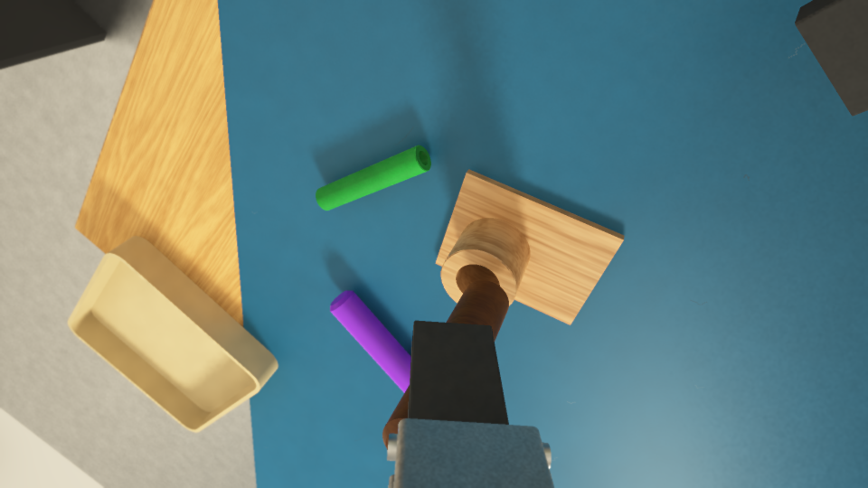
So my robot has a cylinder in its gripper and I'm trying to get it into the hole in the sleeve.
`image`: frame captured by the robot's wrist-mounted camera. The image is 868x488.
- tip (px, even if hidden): (487, 298)
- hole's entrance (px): (477, 283)
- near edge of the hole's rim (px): (485, 267)
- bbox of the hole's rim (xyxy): [455, 264, 499, 301]
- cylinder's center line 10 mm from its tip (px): (479, 313)
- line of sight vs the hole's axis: 41.1°
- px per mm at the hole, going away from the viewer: 2.0
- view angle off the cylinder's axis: 34.7°
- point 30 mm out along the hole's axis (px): (450, 337)
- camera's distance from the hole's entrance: 19.5 cm
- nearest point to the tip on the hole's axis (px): (472, 293)
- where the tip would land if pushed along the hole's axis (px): (492, 287)
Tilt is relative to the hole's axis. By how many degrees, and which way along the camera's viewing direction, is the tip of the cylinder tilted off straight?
7.4° away from the camera
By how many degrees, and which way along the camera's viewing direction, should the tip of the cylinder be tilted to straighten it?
7.4° toward the camera
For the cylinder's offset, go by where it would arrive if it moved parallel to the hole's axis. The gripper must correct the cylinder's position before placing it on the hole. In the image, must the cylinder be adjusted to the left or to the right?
To the left
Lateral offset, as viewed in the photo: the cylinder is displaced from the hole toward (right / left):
Right
